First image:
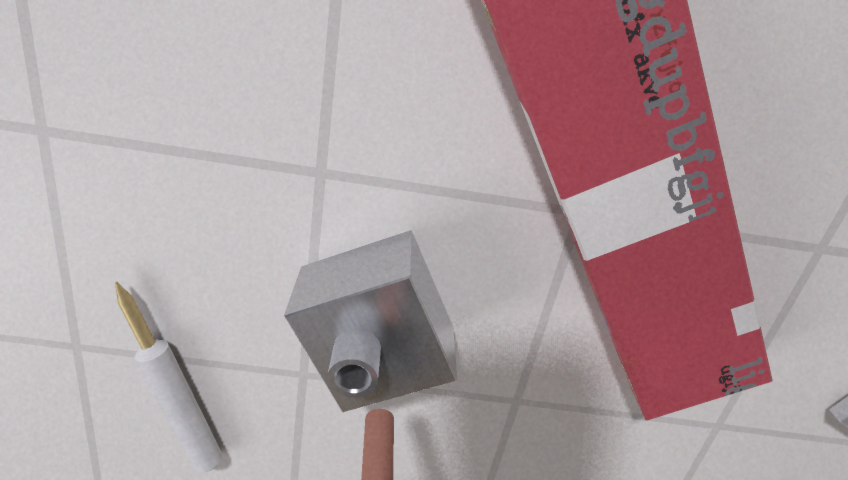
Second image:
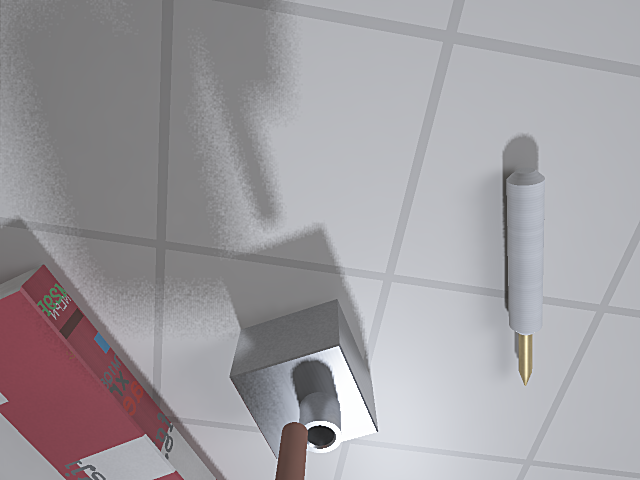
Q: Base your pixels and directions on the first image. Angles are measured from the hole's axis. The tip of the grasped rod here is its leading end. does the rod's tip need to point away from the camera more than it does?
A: yes
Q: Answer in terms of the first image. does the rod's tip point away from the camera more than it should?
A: no
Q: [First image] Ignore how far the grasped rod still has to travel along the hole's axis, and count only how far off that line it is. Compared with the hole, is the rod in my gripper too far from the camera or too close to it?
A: It's too far from the camera.
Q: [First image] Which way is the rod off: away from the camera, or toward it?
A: away
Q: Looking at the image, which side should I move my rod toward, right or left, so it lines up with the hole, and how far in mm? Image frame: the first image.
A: Left, 6.0 mm
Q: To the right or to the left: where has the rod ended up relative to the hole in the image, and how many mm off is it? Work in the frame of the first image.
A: To the right, 6.0 mm
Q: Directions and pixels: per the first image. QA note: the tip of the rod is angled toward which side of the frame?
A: Left
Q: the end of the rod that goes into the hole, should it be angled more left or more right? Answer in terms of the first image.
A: right
